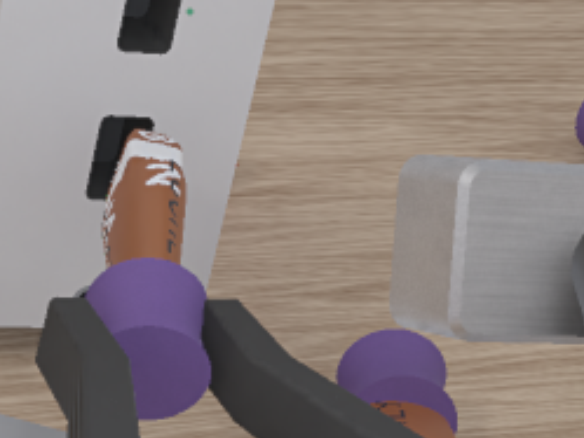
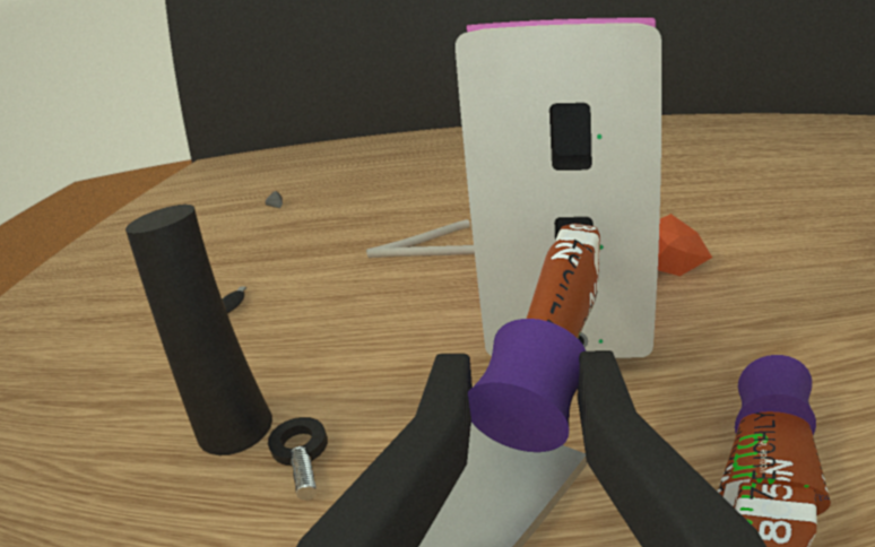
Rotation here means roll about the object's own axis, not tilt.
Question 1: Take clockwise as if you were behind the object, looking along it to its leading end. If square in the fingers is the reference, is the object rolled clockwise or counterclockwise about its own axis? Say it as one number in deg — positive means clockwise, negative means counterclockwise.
-2
